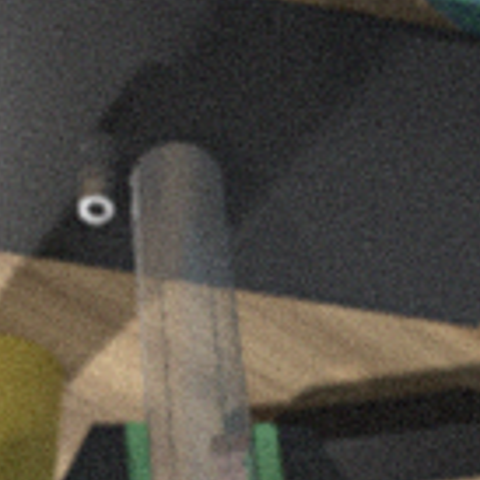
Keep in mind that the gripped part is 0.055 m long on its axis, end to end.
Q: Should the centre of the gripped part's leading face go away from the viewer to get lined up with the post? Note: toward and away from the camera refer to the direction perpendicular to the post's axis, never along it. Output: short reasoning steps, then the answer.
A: Leading end at (175, 176), post at (96, 209)
Gap along the axis ≈ 2.5 mm
Pushed straight on, it lands at (176, 163)
Its miss has a component of 52.6 px toward the viewer
Scale that way ≈ 5.96 px/mm
Offset = 52.6 / 5.96 = 8.8 mm
Final answer: Yes
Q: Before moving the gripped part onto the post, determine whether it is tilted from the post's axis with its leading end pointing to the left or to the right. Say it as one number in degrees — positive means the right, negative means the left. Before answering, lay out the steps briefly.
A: Leading end at (175, 176)
30 mm back along its center line: (191, 354)
If it were straight, that would be at (166, 356)
The difference has a component of 24.8 px to the right
At about 9.07 px/mm, that's 24.8 / 9.07 = 2.7 mm
Its tail end leans asin(2.7 / 30) = 5° that way, so its leading end points to the left
Final answer: -5
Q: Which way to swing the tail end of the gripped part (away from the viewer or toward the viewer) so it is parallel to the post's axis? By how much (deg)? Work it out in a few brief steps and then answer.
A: Leading end at (175, 176)
30 mm back along its center line: (191, 354)
If it were straight, that would be at (166, 356)
The difference has a component of 2.7 px toward the viewer
At about 6.06 px/mm, that's 2.7 / 6.06 = 0.4 mm
Its tail end leans asin(0.4 / 30) = 1° that way, so its leading end points away from the viewer
Final answer: Away, 1°
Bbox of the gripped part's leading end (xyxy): [132, 141, 219, 210]
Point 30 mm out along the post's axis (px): (77, 382)
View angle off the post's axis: 42°
